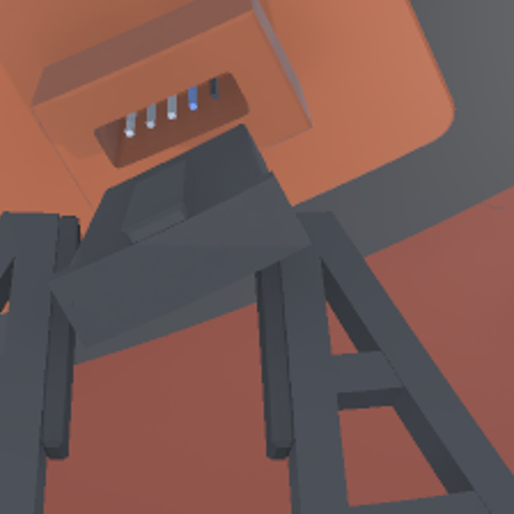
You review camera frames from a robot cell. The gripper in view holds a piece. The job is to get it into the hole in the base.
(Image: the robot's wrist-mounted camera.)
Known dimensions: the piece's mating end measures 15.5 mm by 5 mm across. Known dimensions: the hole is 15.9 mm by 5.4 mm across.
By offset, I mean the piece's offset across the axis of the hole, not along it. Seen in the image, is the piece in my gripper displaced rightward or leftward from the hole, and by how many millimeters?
Rightward, 1.4 mm
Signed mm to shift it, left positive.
1.4 mm
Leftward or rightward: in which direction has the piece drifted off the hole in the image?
Rightward
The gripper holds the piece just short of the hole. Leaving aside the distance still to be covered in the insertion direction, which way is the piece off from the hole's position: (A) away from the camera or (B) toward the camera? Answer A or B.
A
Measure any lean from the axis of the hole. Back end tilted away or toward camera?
toward
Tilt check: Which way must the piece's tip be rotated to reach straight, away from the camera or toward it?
The tip must be rotated 19° toward the camera.
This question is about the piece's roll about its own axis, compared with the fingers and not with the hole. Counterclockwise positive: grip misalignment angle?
+27°
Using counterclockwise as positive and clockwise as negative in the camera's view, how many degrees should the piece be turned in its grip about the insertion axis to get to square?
-27°
